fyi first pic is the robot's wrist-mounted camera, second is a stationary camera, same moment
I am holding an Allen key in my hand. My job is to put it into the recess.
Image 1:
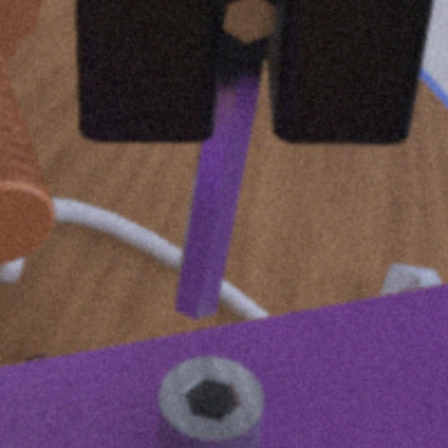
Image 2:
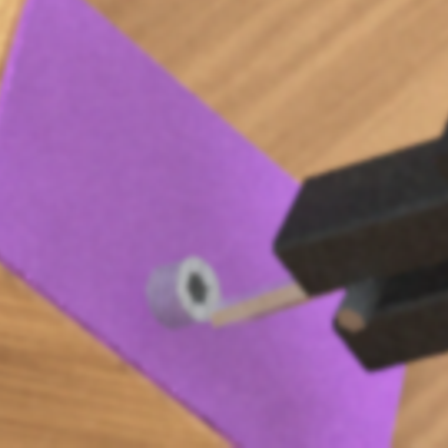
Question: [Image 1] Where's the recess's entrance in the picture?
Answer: (211, 397)
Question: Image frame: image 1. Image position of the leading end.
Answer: (194, 304)
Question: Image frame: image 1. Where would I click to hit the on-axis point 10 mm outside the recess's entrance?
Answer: (215, 341)
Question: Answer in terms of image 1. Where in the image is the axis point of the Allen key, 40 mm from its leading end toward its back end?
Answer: (246, 18)
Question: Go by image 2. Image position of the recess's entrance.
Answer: (198, 289)
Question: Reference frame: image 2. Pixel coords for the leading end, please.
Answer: (219, 317)
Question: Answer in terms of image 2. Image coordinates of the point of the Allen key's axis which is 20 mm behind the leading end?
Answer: (294, 290)
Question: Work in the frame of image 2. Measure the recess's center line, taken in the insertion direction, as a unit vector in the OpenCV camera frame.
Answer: [-0.77, 0.31, 0.56]
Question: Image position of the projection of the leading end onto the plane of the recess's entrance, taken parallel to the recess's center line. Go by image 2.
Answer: (189, 326)
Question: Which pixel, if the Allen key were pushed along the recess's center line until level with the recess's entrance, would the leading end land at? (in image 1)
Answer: (193, 344)
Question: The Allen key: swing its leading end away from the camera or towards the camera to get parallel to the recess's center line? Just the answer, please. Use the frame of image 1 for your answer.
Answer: away
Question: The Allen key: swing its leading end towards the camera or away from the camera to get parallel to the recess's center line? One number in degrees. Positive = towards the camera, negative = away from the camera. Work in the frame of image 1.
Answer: -4
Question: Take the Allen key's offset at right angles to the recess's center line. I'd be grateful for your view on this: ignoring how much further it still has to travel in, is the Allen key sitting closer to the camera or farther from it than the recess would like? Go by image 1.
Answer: farther
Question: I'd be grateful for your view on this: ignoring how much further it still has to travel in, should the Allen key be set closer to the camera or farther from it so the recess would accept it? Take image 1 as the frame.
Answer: closer
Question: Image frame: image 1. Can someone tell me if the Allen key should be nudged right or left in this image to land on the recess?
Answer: It should be nudged right.
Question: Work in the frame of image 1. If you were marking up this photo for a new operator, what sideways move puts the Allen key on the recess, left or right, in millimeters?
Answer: Right, 2.5 mm
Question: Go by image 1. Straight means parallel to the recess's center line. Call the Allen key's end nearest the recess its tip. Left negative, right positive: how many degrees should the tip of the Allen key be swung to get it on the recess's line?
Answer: 5°
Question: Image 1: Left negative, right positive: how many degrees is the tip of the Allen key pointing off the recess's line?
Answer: -5°
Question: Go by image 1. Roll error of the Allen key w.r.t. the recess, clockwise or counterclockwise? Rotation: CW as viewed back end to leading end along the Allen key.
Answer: clockwise
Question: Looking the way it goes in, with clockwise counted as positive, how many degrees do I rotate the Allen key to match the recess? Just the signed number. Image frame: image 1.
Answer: -14
